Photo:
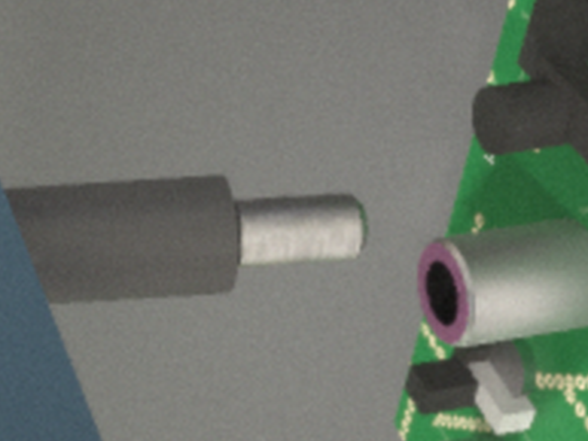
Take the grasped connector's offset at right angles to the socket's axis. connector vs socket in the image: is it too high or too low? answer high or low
high
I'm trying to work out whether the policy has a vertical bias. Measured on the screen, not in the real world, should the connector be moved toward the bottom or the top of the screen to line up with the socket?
Bottom
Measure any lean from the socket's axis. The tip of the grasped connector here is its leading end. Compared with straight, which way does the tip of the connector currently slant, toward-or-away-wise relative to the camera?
Toward the camera
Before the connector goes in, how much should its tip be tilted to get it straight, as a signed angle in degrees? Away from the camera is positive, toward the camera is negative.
+5°
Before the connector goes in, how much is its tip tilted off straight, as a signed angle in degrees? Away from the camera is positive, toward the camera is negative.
-5°
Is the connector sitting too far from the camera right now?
No
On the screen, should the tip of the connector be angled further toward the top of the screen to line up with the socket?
Yes
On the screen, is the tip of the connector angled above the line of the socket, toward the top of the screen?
No
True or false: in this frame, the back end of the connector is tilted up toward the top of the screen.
True
